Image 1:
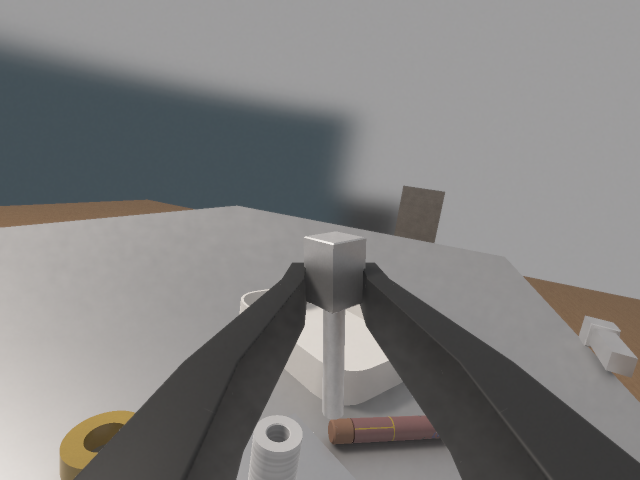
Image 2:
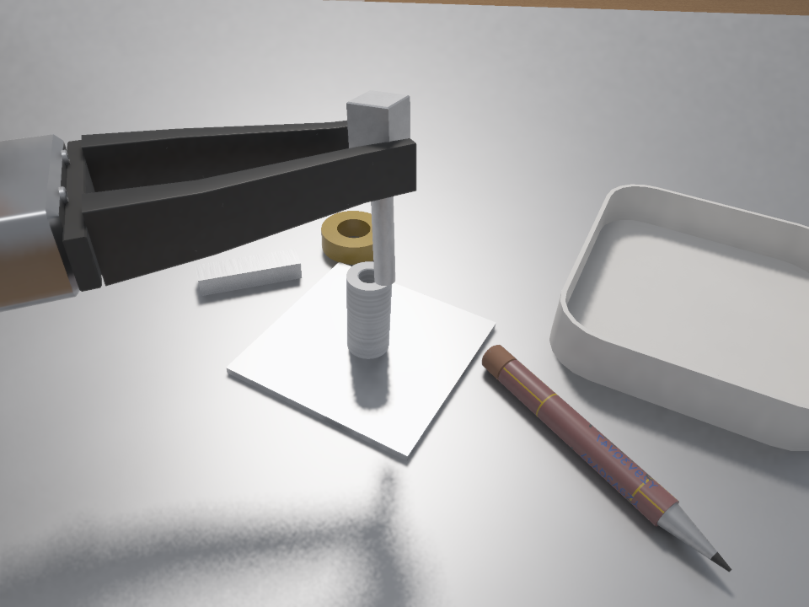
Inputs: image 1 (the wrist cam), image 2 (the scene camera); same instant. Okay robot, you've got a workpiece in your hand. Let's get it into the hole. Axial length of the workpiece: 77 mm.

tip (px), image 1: (333, 412)
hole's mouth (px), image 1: (278, 432)
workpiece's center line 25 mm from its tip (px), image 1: (333, 359)
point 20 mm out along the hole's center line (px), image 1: (283, 392)
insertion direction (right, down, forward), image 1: [-0.14, 0.97, 0.20]
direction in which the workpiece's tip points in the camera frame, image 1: [0.00, 0.98, 0.21]
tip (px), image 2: (385, 280)
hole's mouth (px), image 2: (369, 275)
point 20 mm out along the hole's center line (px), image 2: (370, 240)
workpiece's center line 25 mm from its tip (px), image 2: (383, 227)
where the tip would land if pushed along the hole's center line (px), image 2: (384, 305)
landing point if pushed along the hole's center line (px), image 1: (328, 441)
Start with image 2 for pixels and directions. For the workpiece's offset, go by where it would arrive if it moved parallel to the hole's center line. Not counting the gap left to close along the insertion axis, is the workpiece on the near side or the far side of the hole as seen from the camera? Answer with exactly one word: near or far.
near
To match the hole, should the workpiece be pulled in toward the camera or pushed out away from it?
Pushed out
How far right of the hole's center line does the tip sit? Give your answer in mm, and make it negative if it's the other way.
7.0
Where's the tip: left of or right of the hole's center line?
right
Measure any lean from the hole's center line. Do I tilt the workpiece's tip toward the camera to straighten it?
No.
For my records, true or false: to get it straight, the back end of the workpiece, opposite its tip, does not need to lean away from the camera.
True
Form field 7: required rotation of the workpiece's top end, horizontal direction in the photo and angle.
Right, 4°
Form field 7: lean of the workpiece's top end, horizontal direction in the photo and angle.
Left, 4°
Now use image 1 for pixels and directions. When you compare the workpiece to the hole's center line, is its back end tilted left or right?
left
